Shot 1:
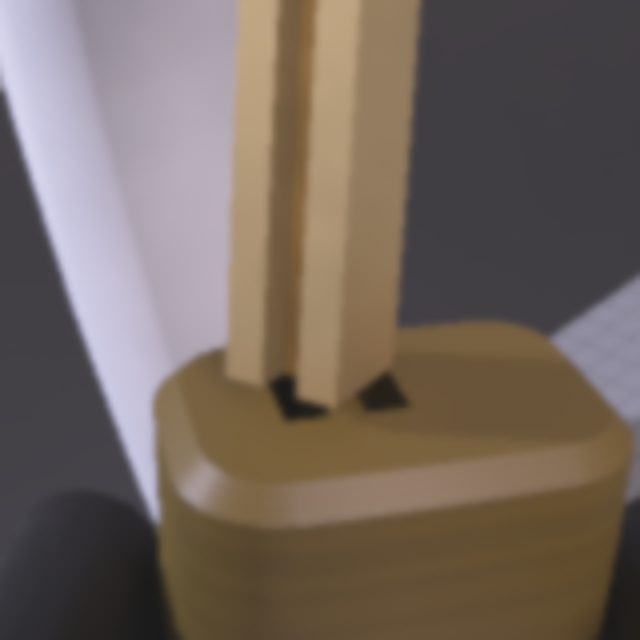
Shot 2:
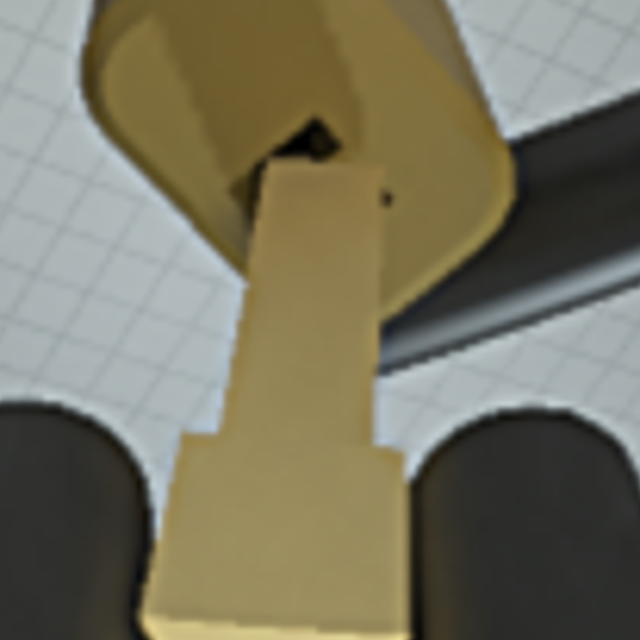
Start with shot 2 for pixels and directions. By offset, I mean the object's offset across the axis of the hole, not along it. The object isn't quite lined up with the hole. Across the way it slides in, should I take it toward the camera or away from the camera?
toward

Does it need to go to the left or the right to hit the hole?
left

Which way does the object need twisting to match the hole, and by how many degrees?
Counterclockwise, 44°

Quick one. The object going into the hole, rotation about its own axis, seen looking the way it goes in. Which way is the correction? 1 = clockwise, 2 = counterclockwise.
2

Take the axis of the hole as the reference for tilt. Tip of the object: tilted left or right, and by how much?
Right by 6°
